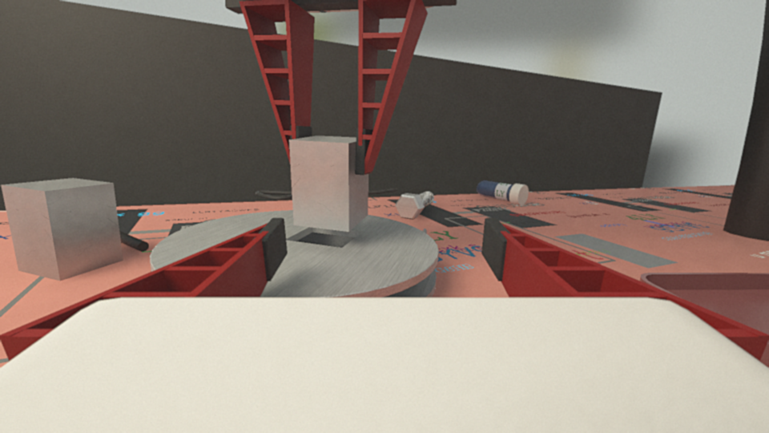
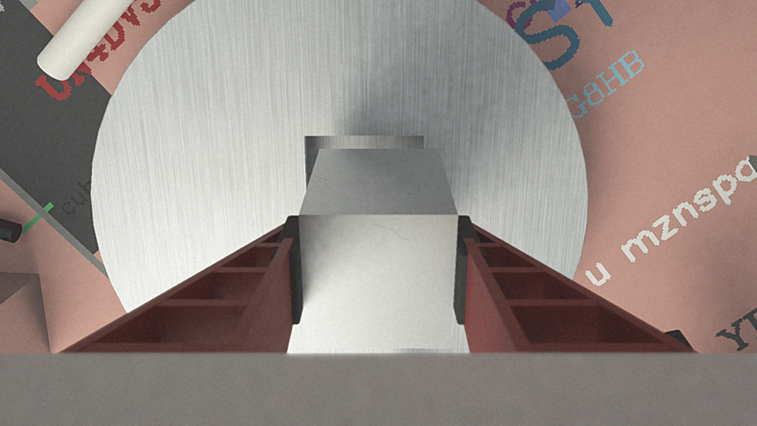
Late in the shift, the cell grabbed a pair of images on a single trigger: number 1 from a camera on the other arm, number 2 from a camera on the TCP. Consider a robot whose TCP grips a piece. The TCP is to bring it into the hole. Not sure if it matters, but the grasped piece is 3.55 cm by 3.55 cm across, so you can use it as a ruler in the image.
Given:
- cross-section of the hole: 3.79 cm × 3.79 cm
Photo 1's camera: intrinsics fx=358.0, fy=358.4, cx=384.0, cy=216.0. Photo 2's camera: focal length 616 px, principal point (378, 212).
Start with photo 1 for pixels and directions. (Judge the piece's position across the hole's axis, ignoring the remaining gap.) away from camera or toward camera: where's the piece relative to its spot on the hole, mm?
toward camera, 2 mm
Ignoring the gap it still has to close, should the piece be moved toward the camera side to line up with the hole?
No
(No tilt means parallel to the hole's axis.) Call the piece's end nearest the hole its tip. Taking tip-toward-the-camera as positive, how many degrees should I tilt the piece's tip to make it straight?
3 degrees
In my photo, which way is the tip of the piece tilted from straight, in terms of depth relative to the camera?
Away from the camera
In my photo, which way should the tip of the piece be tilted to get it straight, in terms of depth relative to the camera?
Toward the camera
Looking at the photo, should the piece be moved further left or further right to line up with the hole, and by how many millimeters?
Further left, 4 mm
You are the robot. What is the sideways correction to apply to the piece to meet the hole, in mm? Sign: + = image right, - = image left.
-4 mm
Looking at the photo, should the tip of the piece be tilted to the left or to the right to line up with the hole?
To the left.
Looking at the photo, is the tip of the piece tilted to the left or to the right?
To the right.
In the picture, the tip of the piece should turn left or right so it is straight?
left
